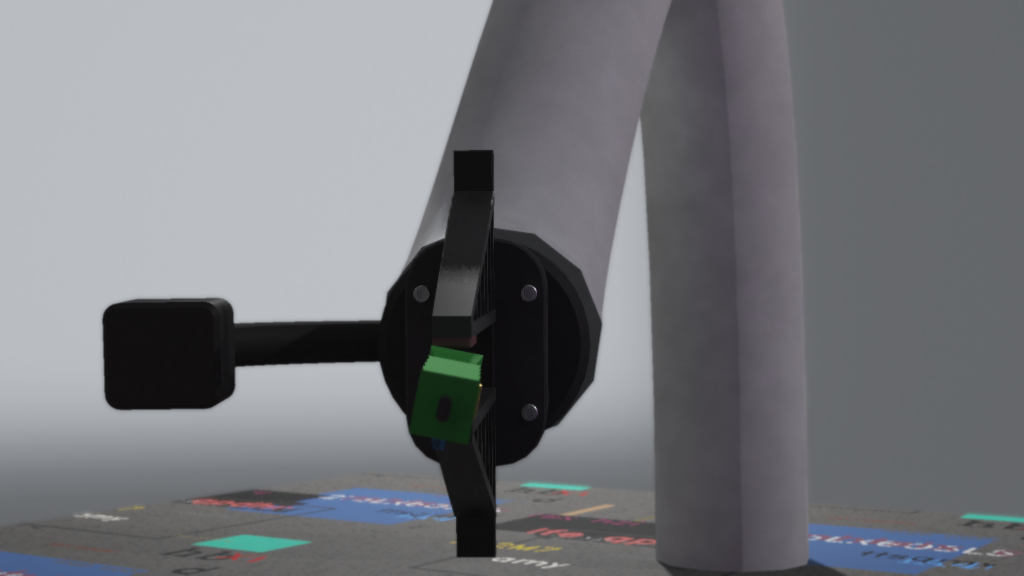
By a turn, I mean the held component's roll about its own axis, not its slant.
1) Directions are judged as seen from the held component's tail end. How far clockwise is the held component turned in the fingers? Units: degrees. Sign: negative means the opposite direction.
-11
